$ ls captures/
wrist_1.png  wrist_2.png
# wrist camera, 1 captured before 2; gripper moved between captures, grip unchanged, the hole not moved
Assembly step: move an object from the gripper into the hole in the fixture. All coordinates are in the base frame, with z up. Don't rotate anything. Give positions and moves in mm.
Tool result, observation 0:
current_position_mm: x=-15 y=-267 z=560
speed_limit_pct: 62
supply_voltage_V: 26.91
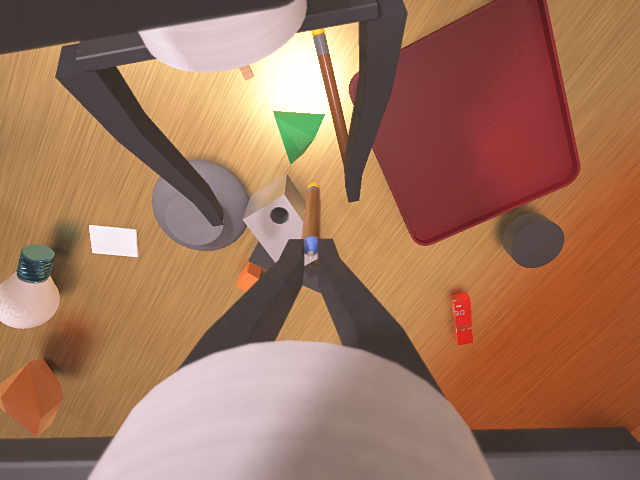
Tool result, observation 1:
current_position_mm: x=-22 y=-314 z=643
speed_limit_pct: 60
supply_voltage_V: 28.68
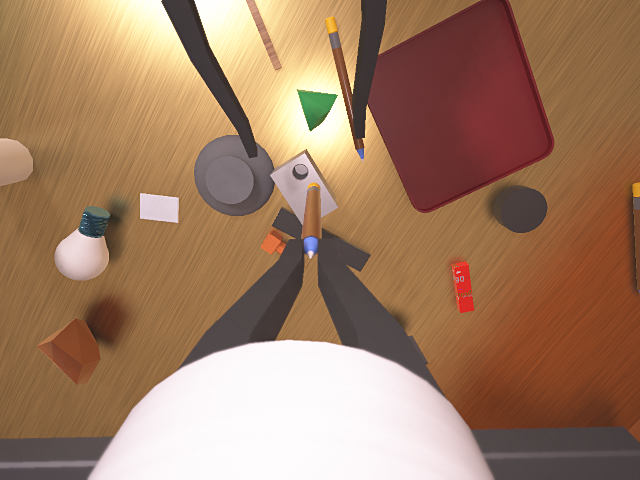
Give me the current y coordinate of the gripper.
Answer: -314 mm

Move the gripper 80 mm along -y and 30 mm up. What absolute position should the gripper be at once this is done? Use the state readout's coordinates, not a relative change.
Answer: x=-22 y=-394 z=673

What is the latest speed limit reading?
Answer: 60%
